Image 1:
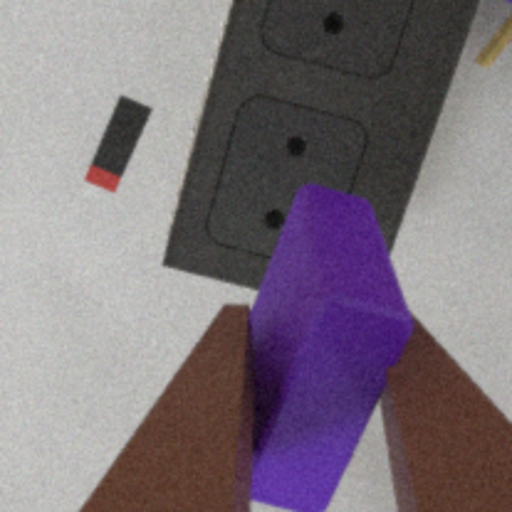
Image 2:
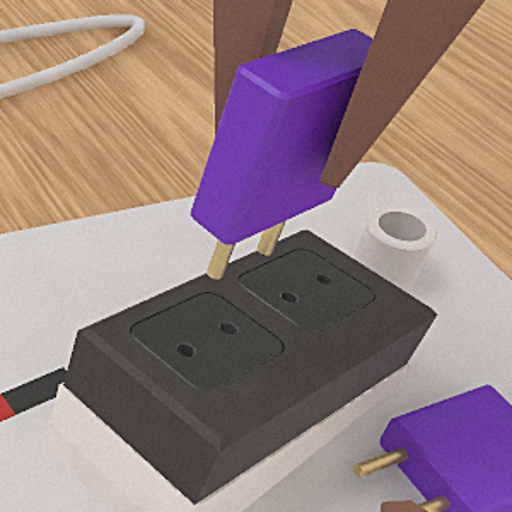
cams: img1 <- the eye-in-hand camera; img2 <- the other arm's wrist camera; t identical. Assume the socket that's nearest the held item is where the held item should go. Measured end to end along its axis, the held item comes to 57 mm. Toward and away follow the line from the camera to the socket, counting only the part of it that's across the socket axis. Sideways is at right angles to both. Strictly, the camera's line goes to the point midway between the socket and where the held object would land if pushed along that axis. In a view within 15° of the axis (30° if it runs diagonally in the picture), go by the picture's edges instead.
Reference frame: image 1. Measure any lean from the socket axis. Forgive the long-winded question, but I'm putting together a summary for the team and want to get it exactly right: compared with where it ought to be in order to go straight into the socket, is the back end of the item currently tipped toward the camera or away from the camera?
Away
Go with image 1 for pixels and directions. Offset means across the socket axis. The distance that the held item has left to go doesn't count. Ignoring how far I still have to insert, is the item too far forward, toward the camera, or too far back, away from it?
It's too far back.
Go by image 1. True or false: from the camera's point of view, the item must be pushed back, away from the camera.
False
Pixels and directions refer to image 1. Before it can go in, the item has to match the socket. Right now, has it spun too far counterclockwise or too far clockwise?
clockwise
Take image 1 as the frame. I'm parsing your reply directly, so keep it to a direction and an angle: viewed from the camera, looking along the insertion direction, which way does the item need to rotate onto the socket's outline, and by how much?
counterclockwise 3°
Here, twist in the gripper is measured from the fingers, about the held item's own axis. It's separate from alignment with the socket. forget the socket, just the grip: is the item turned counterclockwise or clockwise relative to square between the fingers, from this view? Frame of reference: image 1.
clockwise
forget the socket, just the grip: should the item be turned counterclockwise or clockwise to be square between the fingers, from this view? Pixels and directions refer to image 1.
counterclockwise
